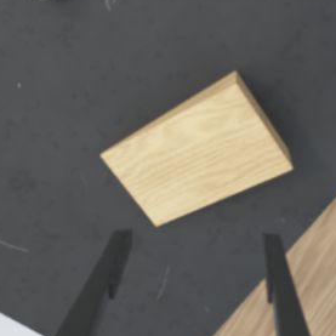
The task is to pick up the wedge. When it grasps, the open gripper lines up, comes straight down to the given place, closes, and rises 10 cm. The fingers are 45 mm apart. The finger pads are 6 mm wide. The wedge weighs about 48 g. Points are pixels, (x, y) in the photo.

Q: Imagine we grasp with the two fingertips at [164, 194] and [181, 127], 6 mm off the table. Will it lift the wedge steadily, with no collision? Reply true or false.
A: false
